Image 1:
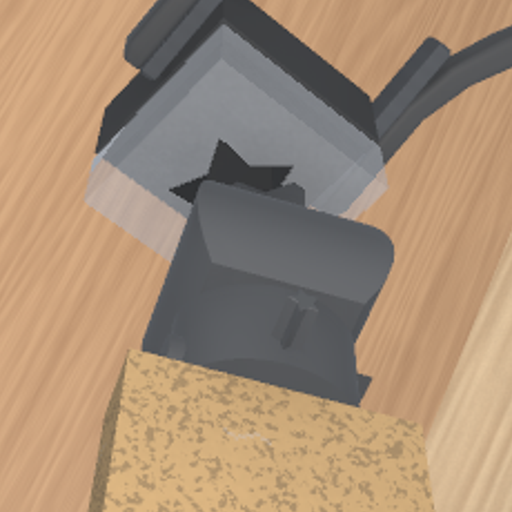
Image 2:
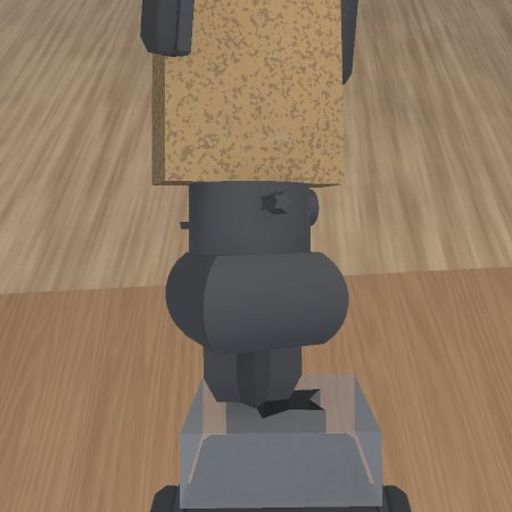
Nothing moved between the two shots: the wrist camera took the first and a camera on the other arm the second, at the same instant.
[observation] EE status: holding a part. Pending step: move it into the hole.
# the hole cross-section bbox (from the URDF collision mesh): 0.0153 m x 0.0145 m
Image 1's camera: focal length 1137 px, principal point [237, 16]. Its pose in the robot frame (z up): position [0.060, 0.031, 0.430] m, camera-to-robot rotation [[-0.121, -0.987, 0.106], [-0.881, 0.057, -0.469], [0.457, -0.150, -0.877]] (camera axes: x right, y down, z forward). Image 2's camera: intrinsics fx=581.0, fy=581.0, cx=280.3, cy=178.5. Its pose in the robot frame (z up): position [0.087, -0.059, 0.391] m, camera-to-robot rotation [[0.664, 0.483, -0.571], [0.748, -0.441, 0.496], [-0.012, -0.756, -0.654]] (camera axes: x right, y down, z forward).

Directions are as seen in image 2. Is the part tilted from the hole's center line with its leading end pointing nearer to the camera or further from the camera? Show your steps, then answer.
If it were straight, the part would be seen about 72° from end-on
It's seen about 74° from end-on
Its tail end leans 74 - 72 = 2° further from the camera, so its leading end points nearer to the camera
Answer: nearer
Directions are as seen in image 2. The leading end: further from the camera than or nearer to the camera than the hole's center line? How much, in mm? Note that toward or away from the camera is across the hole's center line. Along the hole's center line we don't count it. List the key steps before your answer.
Image 2: leading end at [252, 397], hole at [279, 399]
Image 1: leading end at [265, 213], hole at [235, 195]
Let g be the gap along the axis, d the offset away from image 2's camera, and s the offset to the right in image 2
s ≈ -4.1 mm
In image 2 it looks 0.4 mm out along the axis: 0.95 g + 0.32 d + 0.01 s = 0.4
In image 1 it looks 3.6 mm across the axis (right is positive): -0.64 d - 0.77 s = 3.6
Solving: g = 0.7 mm, d = -0.7 mm
Answer: 0.7 mm nearer
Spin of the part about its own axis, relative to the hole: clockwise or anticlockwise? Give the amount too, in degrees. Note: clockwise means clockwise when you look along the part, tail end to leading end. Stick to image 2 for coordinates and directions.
23 degrees anticlockwise
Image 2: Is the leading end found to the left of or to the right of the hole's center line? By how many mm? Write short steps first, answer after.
Leading end at [252, 397], hole at [279, 399]
Gap along the axis ≈ 0.7 mm
Pushed straight in, it lands at [252, 401]
Its miss has a component of 27.2 px to the left
Scale that way ≈ 6.71 px/mm
Offset = 27.2 / 6.71 = 4.1 mm
Answer: 4.1 mm left
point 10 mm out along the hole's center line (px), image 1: [234, 246]
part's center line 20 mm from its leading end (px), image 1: [263, 332]
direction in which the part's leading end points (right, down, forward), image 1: [0.03, -0.45, 0.89]
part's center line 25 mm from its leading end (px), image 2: [250, 227]
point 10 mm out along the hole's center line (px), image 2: [279, 332]
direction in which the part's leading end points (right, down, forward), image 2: [0.01, 1.00, -0.08]
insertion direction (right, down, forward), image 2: [0.00, 1.00, -0.04]
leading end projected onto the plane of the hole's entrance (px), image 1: [265, 210]
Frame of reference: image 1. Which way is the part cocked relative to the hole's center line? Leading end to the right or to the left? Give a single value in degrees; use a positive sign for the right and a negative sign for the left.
+1
